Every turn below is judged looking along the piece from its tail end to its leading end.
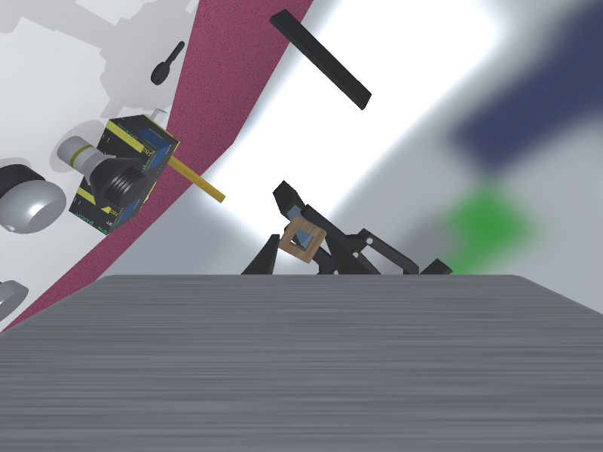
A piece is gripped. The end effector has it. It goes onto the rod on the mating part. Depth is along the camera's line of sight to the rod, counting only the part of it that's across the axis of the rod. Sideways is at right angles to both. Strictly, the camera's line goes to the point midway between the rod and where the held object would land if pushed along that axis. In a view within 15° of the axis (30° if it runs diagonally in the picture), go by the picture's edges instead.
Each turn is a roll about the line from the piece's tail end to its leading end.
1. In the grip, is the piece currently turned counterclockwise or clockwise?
Clockwise
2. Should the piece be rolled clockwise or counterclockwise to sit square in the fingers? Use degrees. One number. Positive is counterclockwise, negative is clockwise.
29
